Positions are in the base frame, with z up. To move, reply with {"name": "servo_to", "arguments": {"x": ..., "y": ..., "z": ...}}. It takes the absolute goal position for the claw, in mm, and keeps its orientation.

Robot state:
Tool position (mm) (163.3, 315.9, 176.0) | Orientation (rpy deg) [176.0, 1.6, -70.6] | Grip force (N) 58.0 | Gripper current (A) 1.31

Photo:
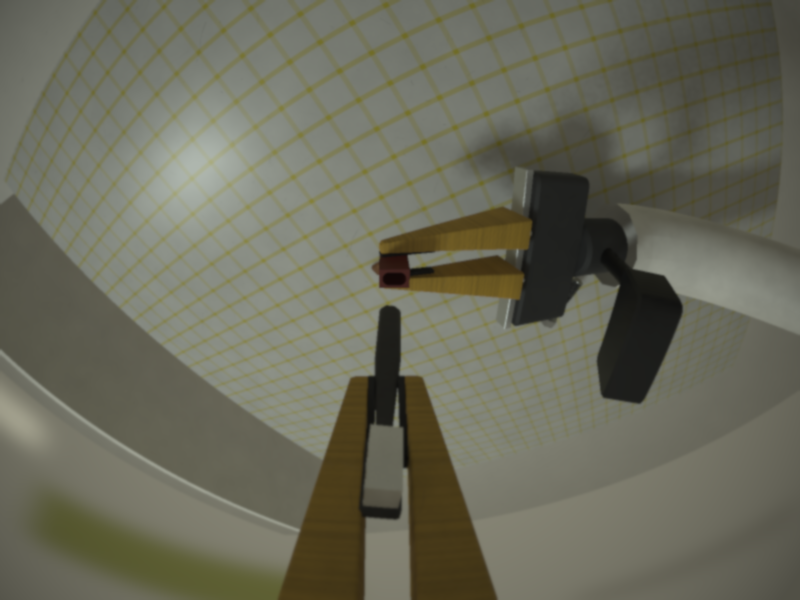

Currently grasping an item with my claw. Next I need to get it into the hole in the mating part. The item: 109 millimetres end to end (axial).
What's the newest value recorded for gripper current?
1.31 A
